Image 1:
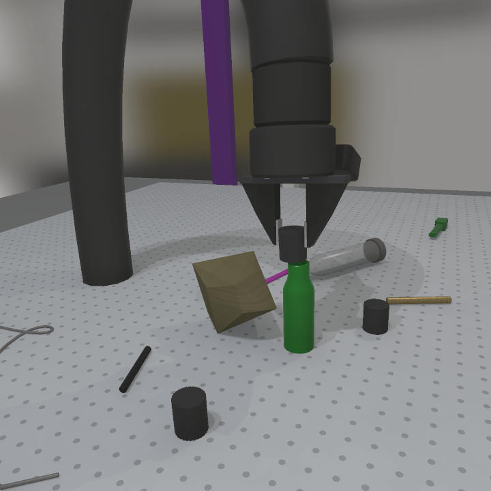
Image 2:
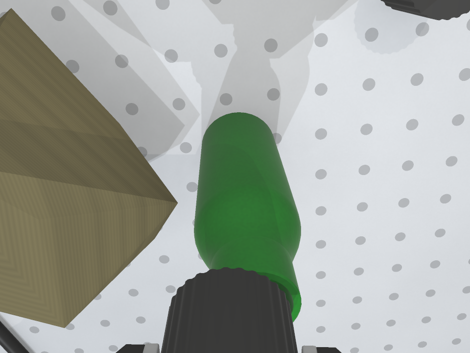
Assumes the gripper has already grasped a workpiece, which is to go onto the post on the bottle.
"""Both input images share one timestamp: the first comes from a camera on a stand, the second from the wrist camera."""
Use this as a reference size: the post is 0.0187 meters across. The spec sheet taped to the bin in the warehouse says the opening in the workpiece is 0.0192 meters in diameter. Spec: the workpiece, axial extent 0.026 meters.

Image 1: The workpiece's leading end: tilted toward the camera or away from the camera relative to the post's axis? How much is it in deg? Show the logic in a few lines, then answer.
If it were straight, the workpiece would be seen about 70° from end-on
It's seen about 71° from end-on
Its back end leans 71 - 70 = 1° away from the camera, so its leading end points toward the camera
Answer: 1° toward

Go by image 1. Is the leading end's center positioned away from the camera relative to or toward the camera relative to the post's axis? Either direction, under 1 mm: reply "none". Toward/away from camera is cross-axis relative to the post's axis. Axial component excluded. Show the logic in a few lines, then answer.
Image 1: leading end at [293, 258], post at [298, 262]
Image 2: leading end at [229, 315], post at [255, 307]
Let g be the gap along the axis, d the offset away from image 1's camera, and s the offset to the right in image 1
s ≈ -4.5 mm
In image 1 it looks 3.5 mm out along the axis: 0.93 g + 0.36 d = 3.5
In image 2 it looks 1.0 mm out along the axis: 0.71 g - 0.67 d - 0.21 s = 1.0
Solving: g = 2.7 mm, d = 2.8 mm
Answer: away

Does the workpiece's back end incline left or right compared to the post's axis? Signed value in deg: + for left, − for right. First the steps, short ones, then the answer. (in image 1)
Leading end at [293, 258]
20 mm back along its center line: [292, 235]
If it were straight, that would be at [293, 236]
The difference has a component of 0.7 px left
At about 1.19 px/mm, that's 0.7 / 1.19 = 0.6 mm
Its back end leans asin(0.6 / 20) = 2° that way, so its leading end points right
Answer: 2

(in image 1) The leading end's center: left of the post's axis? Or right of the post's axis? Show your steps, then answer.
Leading end at [293, 258], post at [298, 262]
Gap along the axis ≈ 2.7 mm
Pushed straight on, it lands at [293, 261]
Its miss has a component of 5.3 px left
Scale that way ≈ 1.17 px/mm
Offset = 5.3 / 1.17 = 4.5 mm
Answer: left

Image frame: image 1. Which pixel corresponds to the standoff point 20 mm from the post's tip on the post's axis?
[298, 240]

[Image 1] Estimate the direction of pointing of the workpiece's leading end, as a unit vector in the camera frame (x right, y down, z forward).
[0.07, 0.95, 0.30]

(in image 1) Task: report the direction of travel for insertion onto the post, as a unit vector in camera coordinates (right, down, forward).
[0.04, 0.95, 0.32]

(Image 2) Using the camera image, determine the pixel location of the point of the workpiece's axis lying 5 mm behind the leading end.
[229, 335]

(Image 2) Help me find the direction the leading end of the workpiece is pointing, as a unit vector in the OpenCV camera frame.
[0.01, -0.45, 0.89]

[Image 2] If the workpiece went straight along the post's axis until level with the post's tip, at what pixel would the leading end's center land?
[229, 304]
